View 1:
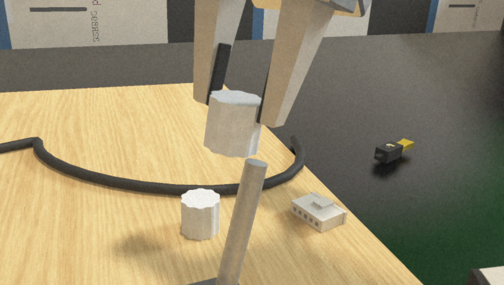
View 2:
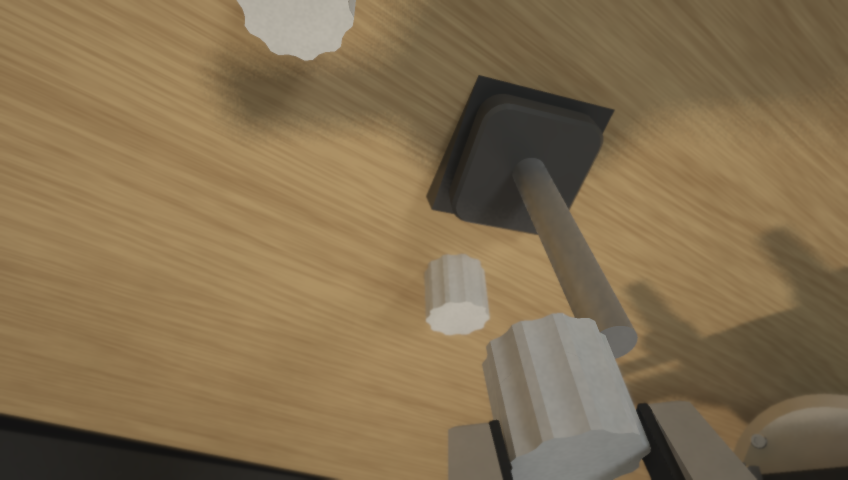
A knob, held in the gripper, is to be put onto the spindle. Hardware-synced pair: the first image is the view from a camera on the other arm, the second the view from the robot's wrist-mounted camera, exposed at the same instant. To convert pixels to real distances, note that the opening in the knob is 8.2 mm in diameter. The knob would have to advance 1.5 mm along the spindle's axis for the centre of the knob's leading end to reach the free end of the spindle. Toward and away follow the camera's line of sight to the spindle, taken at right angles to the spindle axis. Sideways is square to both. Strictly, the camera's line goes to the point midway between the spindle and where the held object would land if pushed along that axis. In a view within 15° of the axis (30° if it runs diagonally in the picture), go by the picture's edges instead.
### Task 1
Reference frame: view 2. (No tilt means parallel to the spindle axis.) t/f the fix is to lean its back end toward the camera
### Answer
true
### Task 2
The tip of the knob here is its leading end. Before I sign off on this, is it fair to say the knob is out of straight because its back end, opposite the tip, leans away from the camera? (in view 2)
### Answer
Yes
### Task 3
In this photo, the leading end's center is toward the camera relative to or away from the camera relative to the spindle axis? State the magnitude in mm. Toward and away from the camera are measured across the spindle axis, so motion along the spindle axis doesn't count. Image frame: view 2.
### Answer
5.7 mm toward
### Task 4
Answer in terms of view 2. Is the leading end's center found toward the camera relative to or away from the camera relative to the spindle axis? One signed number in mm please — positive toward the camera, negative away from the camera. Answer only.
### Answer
5.7
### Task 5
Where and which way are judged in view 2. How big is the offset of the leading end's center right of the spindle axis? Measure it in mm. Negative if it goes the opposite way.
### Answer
-10.6
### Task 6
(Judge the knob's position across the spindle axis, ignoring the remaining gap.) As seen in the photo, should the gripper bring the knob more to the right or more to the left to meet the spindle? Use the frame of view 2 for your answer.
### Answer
It should bring it more to the right.
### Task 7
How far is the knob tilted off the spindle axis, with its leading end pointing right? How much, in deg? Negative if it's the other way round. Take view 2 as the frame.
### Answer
2.9
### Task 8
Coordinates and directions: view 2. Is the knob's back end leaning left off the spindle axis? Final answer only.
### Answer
Yes
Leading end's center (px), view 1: [230, 146]
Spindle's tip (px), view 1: [256, 162]
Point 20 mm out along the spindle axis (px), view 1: [270, 105]
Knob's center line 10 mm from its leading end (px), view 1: [235, 119]
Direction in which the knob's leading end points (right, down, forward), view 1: [-0.16, 0.92, 0.35]
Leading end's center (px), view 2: [543, 352]
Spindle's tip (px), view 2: [613, 343]
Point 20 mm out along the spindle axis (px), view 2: [668, 455]
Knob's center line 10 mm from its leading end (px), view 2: [560, 410]
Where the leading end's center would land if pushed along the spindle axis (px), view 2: [540, 345]
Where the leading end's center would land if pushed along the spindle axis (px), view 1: [229, 150]
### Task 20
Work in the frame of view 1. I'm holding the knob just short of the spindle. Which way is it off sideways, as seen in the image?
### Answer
Left.
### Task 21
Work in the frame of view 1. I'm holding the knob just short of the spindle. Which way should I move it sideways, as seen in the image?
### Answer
Right.
